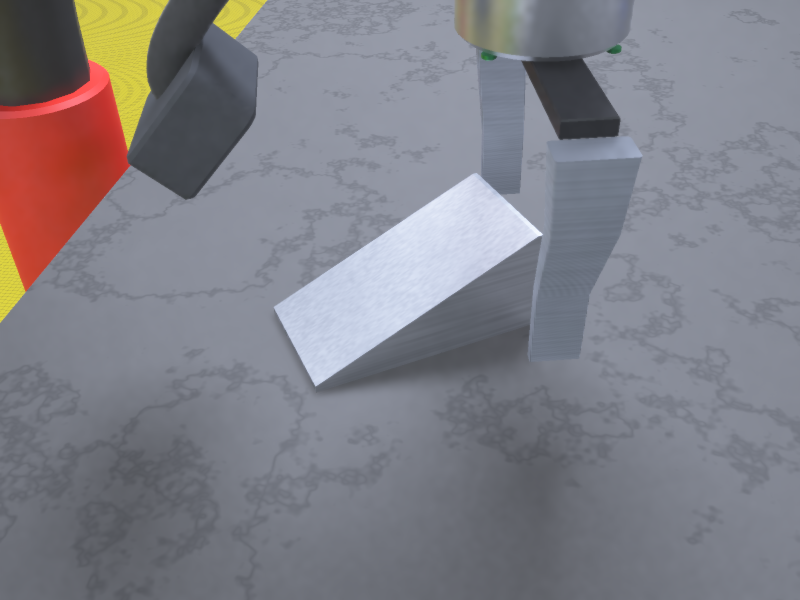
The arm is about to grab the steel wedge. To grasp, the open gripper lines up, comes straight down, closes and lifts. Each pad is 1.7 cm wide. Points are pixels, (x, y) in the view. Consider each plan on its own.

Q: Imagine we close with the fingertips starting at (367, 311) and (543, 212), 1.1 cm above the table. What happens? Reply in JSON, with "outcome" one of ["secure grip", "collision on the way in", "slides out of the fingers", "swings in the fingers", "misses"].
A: {"outcome": "collision on the way in"}

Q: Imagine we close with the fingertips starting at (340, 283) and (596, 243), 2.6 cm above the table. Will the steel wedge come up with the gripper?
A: No
